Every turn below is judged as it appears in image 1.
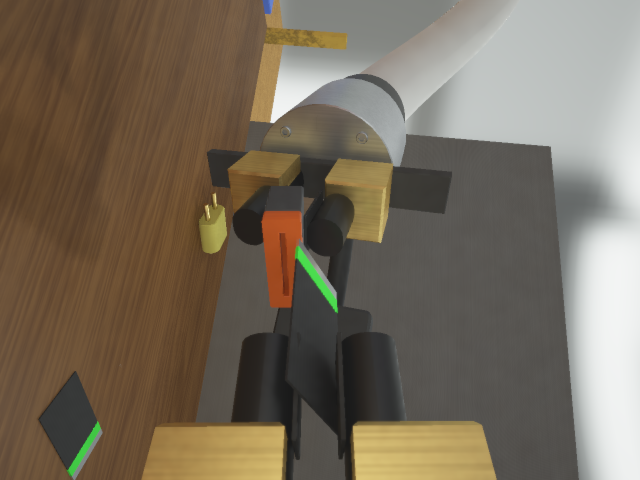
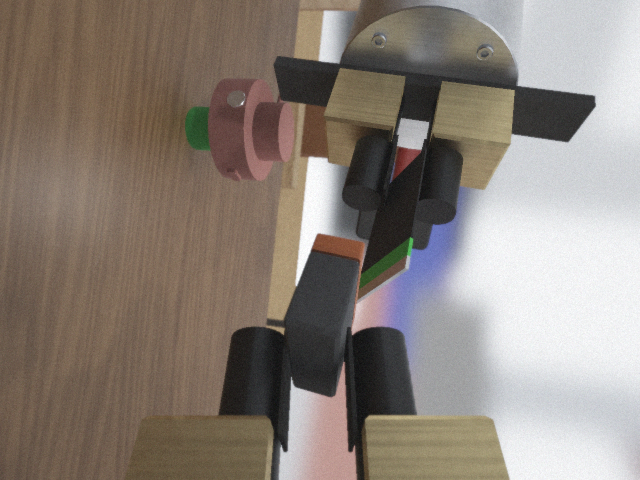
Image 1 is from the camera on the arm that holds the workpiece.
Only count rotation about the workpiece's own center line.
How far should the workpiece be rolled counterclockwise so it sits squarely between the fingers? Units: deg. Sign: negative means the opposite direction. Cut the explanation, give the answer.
-28.6
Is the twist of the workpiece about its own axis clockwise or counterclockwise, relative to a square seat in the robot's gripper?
counterclockwise
